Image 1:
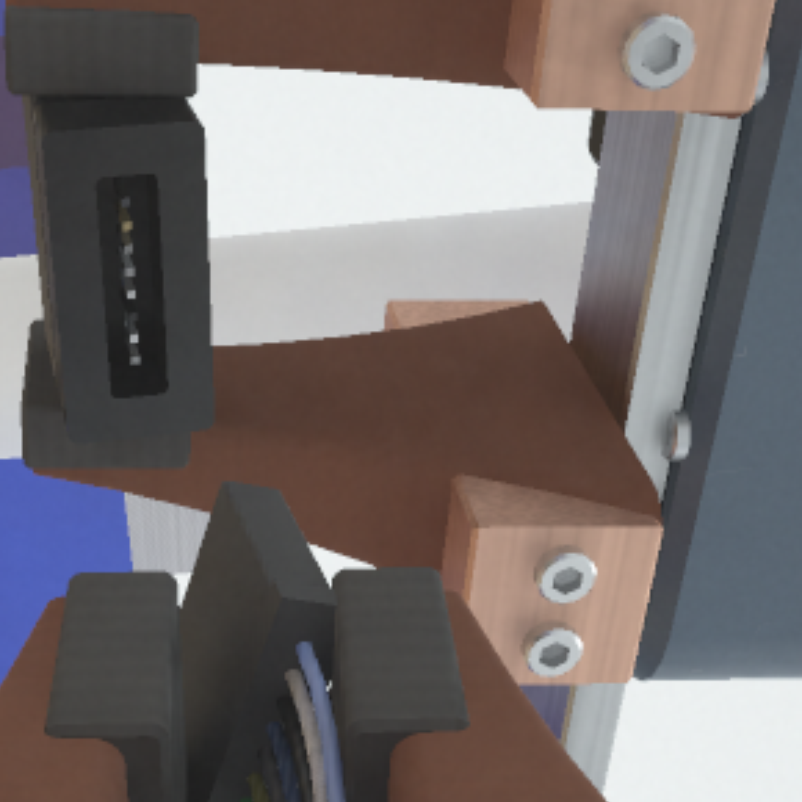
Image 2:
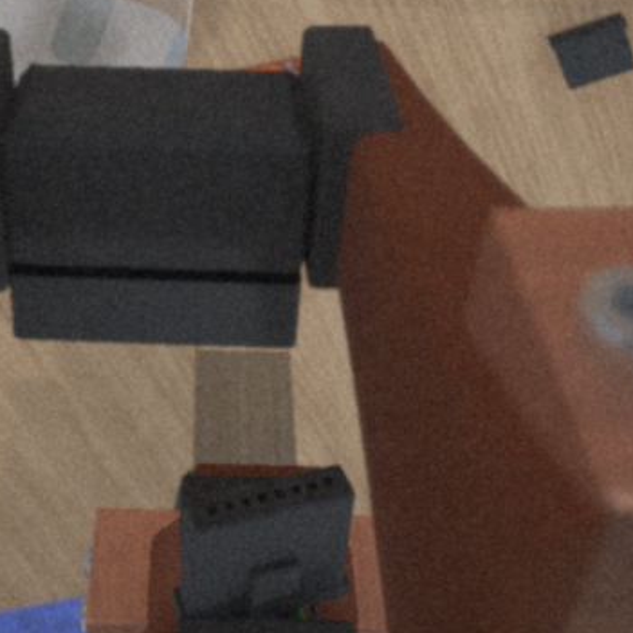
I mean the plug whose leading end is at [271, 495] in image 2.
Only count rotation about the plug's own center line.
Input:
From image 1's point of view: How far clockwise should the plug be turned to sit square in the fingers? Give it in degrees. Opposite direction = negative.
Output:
-18

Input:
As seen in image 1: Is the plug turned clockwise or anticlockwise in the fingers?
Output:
Clockwise

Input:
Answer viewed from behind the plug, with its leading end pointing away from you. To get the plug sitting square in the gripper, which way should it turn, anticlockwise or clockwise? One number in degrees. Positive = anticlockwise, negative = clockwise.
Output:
18
